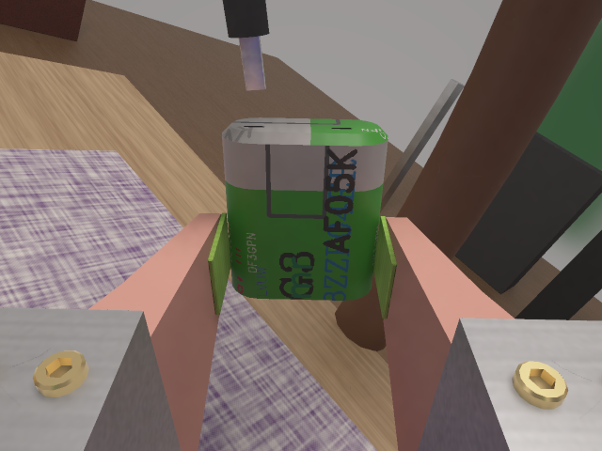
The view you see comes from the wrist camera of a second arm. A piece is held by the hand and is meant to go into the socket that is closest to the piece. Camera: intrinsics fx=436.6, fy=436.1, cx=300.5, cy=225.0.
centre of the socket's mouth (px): (254, 126)
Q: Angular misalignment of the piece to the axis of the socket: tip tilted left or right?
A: right
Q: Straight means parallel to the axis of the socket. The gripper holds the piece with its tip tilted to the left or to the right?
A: The tip is tilted to the right.
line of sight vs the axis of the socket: 75°
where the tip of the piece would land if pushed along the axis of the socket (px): (257, 130)
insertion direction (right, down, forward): [-0.02, 0.89, 0.46]
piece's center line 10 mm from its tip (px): (247, 26)
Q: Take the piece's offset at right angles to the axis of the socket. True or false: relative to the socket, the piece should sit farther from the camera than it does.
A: True
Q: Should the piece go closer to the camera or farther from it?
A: Farther
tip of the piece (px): (256, 89)
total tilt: 7°
